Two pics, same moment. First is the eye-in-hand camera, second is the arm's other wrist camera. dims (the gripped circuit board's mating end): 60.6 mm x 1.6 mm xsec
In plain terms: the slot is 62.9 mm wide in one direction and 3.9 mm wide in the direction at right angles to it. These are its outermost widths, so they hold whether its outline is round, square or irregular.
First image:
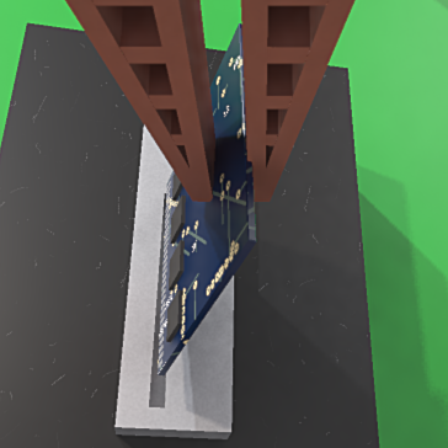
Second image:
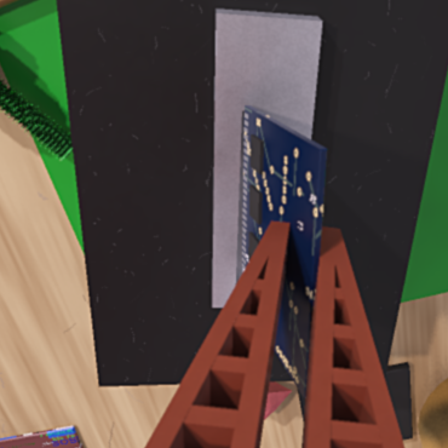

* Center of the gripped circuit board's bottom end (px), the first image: x=165, y=270
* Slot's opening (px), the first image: x=164, y=292
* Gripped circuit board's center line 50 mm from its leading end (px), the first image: x=237, y=136
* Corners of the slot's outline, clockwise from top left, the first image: x=164, y=193, x=178, y=194, x=164, y=407, x=148, y=407
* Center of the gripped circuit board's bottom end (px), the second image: x=245, y=207
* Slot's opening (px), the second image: x=244, y=210
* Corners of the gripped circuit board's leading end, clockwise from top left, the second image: x=244, y=108, x=249, y=108, x=246, y=295, x=241, y=295
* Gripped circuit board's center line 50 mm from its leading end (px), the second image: x=306, y=275
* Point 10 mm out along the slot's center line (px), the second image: x=246, y=225
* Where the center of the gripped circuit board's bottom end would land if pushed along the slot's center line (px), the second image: x=244, y=199
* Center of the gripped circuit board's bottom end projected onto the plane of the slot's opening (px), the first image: x=164, y=280

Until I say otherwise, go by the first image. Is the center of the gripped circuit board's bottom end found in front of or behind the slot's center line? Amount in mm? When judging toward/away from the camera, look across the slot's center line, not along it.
Behind, 4 mm

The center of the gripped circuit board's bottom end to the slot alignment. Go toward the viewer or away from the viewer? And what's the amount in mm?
Toward, 4 mm

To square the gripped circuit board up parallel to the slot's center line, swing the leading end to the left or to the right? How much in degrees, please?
Right, 13°

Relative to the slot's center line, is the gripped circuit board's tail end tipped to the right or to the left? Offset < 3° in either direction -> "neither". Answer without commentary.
Right

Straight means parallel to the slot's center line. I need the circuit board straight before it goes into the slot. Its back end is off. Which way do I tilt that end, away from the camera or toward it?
Toward the camera.

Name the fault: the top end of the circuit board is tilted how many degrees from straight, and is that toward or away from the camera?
9 degrees away from the camera
